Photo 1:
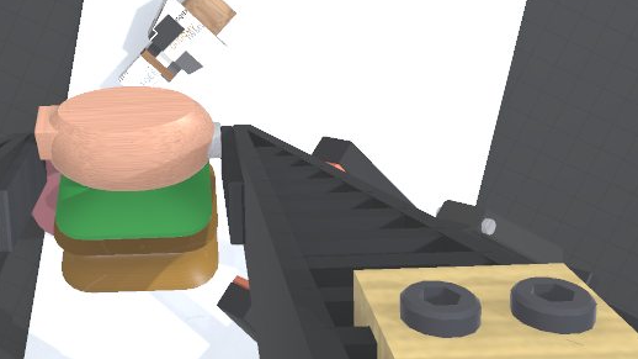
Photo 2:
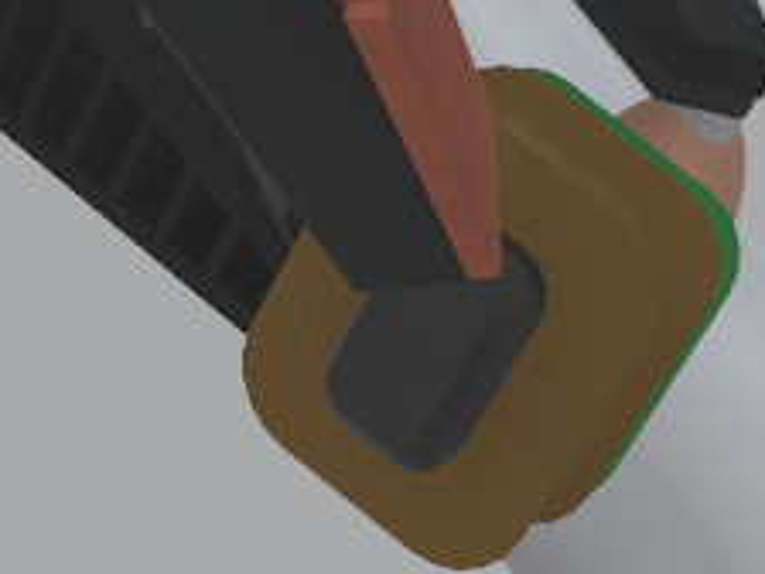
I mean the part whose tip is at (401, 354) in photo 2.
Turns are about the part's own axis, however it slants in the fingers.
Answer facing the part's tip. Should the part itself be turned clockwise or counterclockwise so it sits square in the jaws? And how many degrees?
0 deg
